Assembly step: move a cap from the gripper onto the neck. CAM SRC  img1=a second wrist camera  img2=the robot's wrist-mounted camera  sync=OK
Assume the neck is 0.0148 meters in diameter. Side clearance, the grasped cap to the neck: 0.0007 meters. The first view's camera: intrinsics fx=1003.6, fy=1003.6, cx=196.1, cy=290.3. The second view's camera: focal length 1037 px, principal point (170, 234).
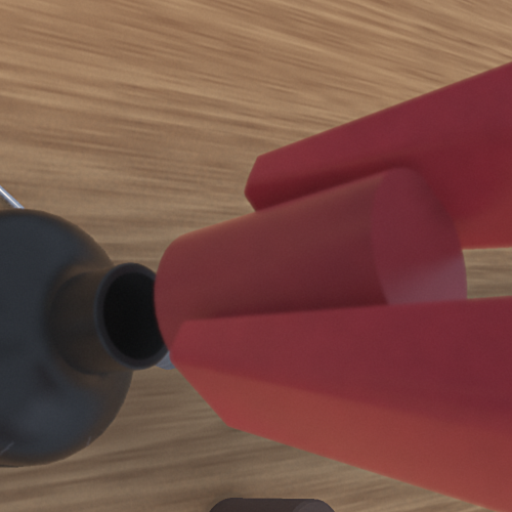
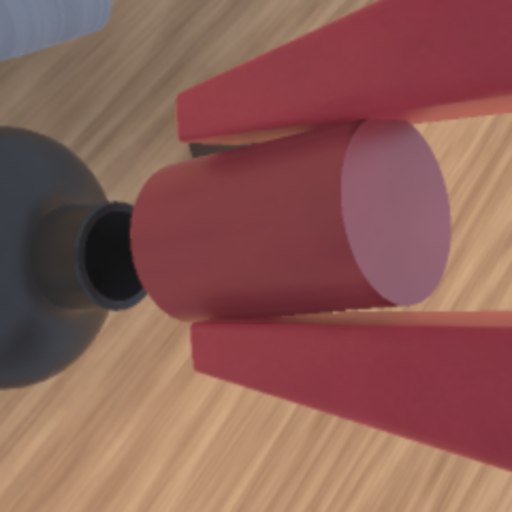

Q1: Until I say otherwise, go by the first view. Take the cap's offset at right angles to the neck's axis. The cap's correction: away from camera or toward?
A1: Toward the camera.

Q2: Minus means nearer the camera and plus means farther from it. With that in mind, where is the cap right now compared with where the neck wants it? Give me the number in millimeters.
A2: +3 mm

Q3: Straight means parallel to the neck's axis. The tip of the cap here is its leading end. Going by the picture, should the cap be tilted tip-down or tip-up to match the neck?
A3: tip-up

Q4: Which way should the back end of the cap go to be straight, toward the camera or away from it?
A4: Toward the camera, by 5°.

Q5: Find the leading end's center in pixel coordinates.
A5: (208, 309)

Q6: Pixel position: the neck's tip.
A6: (137, 315)

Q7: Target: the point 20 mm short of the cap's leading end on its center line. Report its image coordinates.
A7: (335, 278)

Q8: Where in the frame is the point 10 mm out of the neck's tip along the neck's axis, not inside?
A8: (187, 306)

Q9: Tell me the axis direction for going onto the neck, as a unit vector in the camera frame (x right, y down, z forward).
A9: [-0.69, 0.14, 0.71]

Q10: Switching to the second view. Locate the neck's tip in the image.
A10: (119, 255)

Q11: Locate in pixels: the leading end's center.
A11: (188, 242)

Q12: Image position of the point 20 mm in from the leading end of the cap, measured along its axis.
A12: (312, 222)

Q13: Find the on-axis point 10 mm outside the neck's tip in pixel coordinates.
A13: (170, 255)

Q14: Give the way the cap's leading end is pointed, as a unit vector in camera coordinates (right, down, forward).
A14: [-0.70, 0.12, 0.71]

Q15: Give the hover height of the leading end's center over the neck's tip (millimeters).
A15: 11

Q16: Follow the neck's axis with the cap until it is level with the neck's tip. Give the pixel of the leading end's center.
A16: (133, 244)

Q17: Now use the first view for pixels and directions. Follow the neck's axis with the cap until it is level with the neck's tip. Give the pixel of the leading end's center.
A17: (153, 318)

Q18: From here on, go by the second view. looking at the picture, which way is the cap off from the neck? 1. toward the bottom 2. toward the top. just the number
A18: 2

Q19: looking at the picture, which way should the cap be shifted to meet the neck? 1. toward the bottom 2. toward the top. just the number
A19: 1

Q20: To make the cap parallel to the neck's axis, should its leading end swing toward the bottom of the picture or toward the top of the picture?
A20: Up

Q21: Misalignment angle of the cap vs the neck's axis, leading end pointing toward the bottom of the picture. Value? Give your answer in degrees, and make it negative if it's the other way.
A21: 5
